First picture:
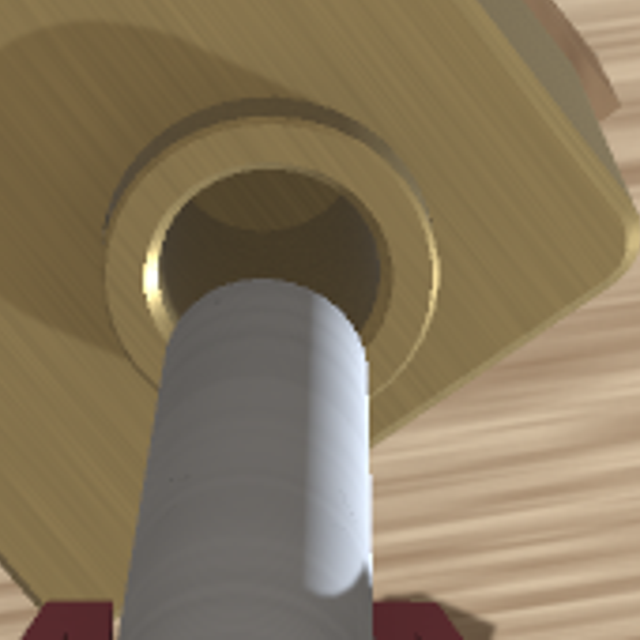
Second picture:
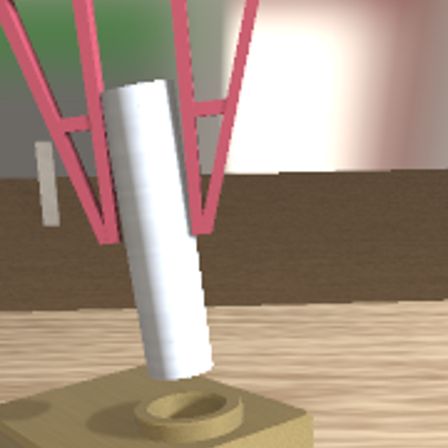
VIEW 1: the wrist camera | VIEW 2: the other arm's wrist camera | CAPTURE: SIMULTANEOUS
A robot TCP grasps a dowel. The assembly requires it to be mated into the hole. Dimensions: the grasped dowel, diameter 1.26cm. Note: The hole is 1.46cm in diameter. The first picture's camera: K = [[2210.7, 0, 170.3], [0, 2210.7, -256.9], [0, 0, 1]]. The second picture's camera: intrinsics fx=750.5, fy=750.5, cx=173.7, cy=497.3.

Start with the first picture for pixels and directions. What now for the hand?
Swing the dowel's tail end 3° right, pivoting on its tip. Shift the dowel 2 mm to the near side. Then guide it straight in.
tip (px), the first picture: (265, 374)
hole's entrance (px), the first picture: (268, 278)
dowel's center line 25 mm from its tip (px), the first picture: (248, 611)
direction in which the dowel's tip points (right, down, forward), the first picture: [0.08, -0.20, 0.98]
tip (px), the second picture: (180, 369)
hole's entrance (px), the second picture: (186, 404)
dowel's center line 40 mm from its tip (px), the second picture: (145, 143)
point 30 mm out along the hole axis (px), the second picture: (171, 249)
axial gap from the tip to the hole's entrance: 8 mm
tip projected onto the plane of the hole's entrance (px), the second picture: (184, 409)
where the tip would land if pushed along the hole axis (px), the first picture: (263, 313)
